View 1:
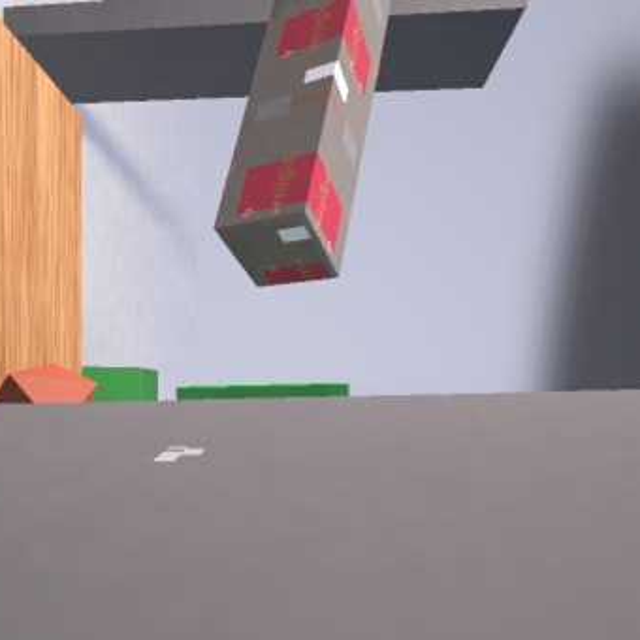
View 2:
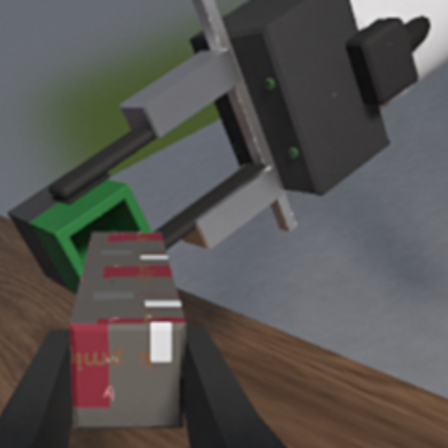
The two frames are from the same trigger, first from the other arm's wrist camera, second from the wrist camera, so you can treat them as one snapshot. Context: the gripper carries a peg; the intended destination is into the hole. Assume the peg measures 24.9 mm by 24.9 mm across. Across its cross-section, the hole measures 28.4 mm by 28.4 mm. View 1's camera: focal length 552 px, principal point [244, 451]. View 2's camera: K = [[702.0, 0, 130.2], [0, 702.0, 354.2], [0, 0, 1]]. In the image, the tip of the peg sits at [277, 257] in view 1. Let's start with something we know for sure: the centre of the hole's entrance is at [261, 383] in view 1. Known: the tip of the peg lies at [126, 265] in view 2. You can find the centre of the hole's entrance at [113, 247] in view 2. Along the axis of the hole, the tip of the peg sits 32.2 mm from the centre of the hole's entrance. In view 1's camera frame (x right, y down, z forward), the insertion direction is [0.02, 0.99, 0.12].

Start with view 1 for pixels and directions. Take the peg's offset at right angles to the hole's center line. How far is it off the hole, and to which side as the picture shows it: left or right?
4.4 mm to the right

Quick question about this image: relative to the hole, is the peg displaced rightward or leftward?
It's displaced rightward.

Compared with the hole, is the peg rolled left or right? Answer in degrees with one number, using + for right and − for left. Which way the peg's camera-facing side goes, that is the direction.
-28.2

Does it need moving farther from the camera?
No.

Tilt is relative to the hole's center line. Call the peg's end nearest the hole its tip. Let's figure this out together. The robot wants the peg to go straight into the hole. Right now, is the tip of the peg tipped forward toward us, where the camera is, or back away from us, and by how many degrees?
Forward toward us, 23.7 degrees.

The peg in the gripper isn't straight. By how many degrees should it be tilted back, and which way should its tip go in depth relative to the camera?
23.7°, tip away from the camera

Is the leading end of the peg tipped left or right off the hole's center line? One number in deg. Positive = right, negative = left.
-12.1

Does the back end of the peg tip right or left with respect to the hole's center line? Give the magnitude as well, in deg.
right, 12.1°
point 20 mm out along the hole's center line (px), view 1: [260, 301]
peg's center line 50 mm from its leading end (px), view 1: [311, 107]
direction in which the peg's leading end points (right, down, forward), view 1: [-0.21, 0.94, -0.27]
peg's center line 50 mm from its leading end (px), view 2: [127, 301]
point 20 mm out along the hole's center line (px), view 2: [135, 256]
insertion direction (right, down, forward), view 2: [-0.45, -0.31, 0.84]
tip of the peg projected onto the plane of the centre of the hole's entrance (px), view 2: [91, 249]
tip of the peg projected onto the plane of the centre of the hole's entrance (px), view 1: [279, 383]
